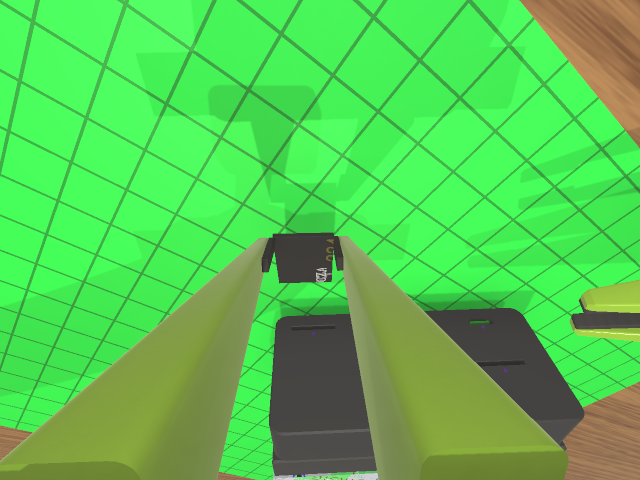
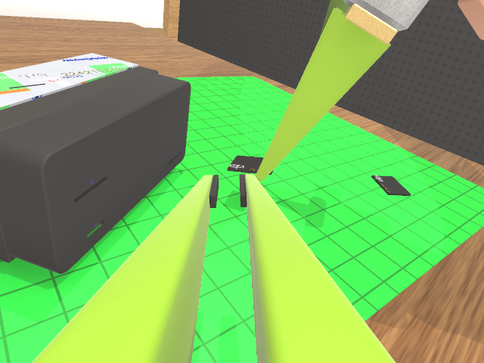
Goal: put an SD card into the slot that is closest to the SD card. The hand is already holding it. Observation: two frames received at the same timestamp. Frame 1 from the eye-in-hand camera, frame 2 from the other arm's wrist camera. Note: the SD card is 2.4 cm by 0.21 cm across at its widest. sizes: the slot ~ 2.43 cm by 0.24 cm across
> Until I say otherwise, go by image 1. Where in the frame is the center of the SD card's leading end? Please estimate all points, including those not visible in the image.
(305, 280)
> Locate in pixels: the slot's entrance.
(313, 327)
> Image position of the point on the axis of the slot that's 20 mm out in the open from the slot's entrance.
(312, 302)
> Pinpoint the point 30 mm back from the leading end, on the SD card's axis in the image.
(303, 238)
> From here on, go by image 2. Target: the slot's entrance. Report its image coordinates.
(174, 158)
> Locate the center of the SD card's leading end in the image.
(232, 162)
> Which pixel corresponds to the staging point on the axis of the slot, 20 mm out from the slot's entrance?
(198, 165)
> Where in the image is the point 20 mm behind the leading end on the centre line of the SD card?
(258, 165)
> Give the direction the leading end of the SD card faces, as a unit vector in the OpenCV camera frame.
[-0.96, -0.10, 0.25]
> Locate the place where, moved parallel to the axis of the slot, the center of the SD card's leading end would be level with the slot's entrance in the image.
(177, 146)
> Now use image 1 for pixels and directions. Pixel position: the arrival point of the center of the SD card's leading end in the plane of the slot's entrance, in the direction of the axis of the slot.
(308, 340)
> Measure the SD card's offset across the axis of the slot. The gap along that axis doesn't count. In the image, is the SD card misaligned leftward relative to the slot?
Yes
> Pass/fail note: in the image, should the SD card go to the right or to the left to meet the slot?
To the right
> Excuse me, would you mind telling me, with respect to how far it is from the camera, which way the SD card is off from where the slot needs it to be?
Too near the camera
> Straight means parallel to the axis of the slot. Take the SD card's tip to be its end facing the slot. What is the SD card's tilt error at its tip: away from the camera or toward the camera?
The tip is off by 11.8° away from the camera.
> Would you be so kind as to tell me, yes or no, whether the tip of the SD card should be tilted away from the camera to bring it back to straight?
No
